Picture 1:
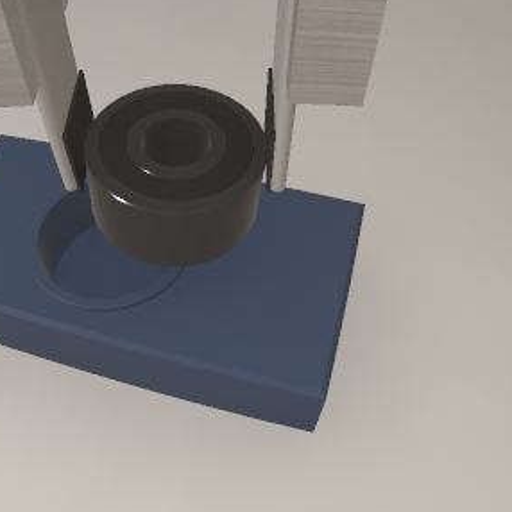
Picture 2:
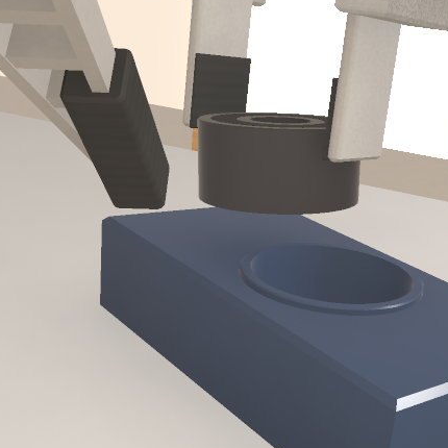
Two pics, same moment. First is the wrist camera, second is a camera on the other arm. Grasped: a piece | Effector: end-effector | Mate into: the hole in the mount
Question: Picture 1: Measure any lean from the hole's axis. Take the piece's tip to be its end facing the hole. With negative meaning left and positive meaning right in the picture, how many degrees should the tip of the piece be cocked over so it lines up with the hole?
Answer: 5.6°

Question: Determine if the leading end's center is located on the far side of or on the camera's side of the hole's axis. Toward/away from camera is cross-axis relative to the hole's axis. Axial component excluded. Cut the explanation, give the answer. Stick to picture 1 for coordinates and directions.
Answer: camera's side

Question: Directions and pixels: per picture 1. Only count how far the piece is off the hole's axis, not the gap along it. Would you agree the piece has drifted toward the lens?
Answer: Yes

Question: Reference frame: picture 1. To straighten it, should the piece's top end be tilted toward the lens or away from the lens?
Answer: Away from the lens, 1.6 degrees.

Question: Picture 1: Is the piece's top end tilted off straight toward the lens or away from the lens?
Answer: Toward the lens, 1.6 degrees.

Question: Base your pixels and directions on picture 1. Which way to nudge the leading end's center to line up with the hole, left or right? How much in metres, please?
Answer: 0.0193 m left

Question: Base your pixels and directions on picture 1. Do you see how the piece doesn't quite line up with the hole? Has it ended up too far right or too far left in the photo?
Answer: It's ended up too far right.

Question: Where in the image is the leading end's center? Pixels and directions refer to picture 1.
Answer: (174, 197)

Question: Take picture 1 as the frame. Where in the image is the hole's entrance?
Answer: (109, 233)

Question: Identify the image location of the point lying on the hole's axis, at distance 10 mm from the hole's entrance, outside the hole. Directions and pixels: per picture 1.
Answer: (103, 211)

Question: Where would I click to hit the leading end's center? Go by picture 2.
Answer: (279, 197)

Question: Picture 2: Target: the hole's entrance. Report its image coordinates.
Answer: (332, 271)

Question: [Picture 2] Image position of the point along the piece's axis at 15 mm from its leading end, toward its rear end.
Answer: (280, 141)

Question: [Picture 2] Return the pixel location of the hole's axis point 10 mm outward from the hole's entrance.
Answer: (337, 236)

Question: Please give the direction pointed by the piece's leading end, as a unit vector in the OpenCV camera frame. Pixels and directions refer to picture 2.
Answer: [-0.04, 0.96, 0.29]

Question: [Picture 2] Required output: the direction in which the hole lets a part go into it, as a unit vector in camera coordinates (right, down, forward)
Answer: [-0.13, 0.93, 0.34]

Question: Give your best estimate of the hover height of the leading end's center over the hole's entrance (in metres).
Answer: 0.0155

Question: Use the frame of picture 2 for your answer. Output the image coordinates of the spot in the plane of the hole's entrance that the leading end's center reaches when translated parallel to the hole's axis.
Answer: (273, 251)

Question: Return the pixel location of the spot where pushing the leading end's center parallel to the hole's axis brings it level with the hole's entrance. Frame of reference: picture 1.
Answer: (179, 233)

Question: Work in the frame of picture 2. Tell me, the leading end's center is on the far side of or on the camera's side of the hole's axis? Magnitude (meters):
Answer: 0.0114 m to the far side

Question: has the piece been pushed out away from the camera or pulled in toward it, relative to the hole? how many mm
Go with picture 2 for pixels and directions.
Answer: pushed out away from the camera, 11.4 mm
